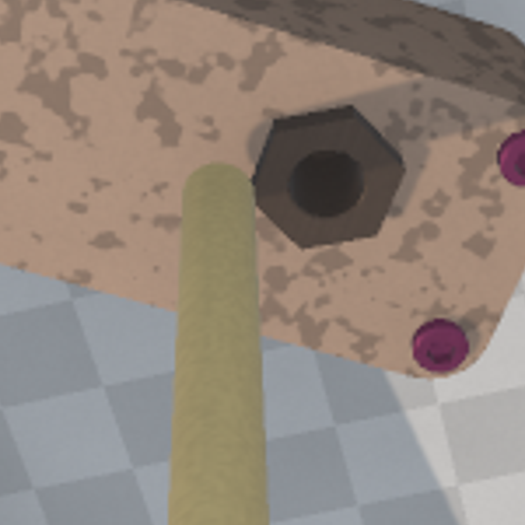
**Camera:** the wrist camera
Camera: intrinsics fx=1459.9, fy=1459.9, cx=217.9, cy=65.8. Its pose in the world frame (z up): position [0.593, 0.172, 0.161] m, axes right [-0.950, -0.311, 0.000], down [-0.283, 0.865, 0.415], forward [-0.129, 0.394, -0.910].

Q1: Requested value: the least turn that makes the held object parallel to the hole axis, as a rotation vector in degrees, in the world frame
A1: [0, 0, 0]

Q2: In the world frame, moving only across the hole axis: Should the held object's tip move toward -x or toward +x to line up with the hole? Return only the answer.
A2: -x

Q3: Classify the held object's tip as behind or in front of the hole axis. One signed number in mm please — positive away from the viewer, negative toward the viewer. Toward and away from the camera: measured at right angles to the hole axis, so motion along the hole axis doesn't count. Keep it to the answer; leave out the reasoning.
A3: -1.9

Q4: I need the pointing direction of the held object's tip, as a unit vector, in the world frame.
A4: [0.00, 0.00, -1.00]

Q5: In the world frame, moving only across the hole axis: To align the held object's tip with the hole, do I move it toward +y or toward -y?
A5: -y
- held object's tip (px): [218, 194]
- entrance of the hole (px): [327, 185]
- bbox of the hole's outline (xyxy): [289, 152, 365, 217]
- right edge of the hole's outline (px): [365, 182]
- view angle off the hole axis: 29°
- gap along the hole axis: 3.7 mm
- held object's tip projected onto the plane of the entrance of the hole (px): [218, 177]
